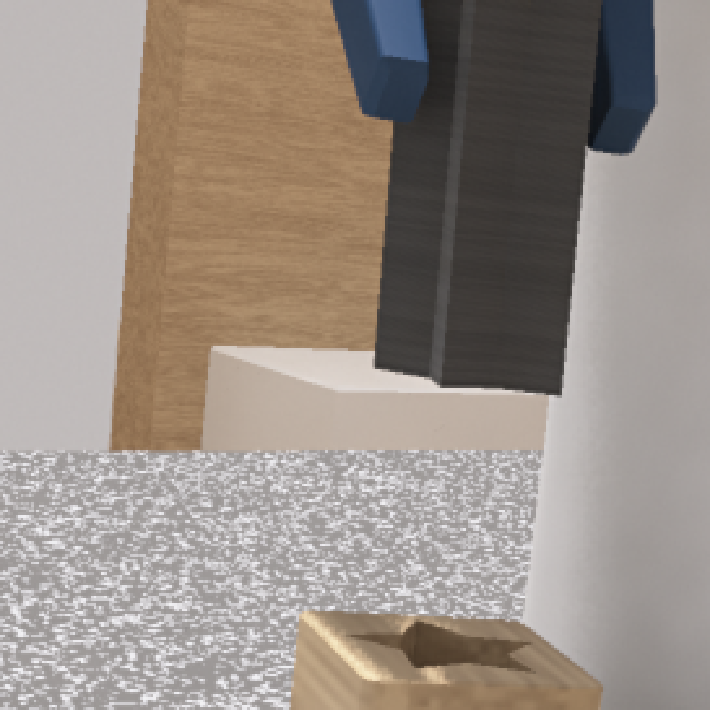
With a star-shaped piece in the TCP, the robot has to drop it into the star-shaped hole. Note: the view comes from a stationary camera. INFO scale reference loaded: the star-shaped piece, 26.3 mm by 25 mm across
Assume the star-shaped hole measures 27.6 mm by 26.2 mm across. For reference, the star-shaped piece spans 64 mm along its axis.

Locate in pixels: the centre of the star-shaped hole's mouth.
(449, 647)

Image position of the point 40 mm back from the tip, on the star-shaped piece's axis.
(506, 69)

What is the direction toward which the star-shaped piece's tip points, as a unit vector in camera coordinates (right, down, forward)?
[-0.12, 0.96, 0.25]

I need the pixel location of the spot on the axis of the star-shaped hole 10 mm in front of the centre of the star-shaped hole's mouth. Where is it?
(457, 576)

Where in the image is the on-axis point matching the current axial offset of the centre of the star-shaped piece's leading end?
(481, 382)

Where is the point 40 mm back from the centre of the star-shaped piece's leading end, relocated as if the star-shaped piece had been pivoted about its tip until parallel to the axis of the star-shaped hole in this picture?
(515, 71)

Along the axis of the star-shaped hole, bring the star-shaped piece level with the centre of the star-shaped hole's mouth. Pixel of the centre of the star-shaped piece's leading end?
(444, 644)

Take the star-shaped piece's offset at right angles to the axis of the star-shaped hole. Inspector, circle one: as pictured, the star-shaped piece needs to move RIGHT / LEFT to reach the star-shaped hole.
Right

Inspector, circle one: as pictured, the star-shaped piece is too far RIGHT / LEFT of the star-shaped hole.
Left

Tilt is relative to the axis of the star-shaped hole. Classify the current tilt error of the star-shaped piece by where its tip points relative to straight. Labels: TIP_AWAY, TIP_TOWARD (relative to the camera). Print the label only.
TIP_TOWARD

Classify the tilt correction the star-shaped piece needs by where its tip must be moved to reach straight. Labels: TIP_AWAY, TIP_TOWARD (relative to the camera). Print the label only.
TIP_AWAY
